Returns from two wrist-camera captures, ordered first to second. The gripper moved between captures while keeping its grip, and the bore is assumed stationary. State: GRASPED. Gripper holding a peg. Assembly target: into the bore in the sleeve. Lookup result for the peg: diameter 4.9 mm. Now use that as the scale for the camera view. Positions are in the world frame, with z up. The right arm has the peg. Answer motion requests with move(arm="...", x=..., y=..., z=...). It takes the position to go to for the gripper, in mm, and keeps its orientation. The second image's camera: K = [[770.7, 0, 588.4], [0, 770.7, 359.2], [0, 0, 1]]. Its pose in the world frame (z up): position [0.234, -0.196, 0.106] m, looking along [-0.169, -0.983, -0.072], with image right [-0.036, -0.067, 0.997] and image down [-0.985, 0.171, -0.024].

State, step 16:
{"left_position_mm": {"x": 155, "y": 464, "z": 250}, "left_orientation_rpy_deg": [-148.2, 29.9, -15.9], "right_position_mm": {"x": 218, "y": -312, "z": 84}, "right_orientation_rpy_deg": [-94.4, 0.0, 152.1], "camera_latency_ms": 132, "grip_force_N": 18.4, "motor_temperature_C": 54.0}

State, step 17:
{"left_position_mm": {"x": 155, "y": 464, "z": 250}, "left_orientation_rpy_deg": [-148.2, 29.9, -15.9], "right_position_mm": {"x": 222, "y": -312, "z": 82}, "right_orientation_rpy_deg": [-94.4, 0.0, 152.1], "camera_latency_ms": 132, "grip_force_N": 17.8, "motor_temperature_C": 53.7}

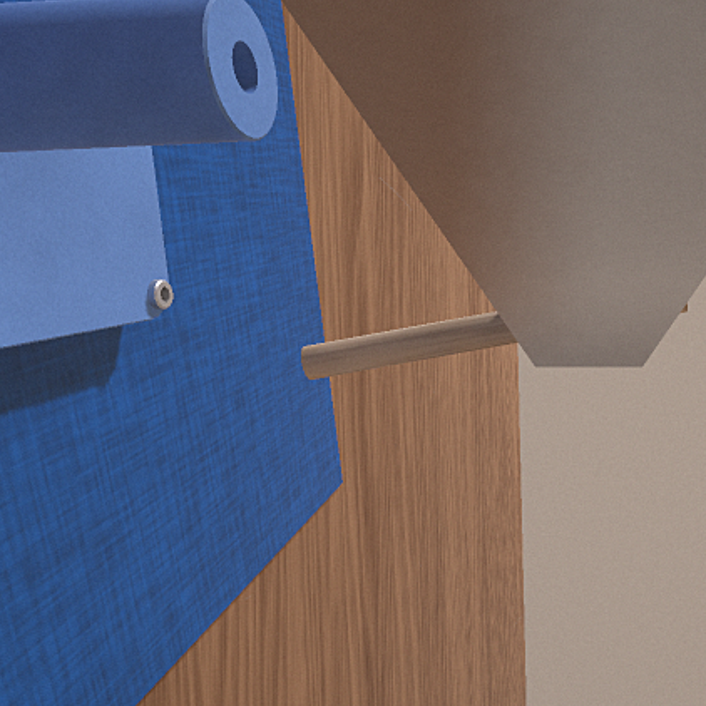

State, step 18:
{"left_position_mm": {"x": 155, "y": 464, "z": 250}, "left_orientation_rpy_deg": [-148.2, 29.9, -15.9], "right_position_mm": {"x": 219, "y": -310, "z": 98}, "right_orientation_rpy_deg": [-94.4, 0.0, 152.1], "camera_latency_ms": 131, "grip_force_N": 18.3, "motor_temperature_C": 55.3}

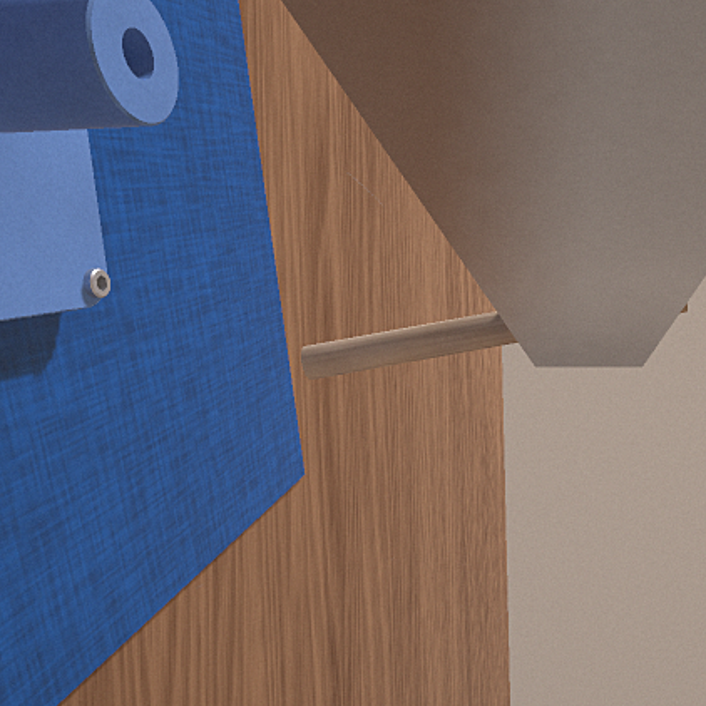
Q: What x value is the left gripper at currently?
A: 155 mm
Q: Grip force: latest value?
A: 18.3 N
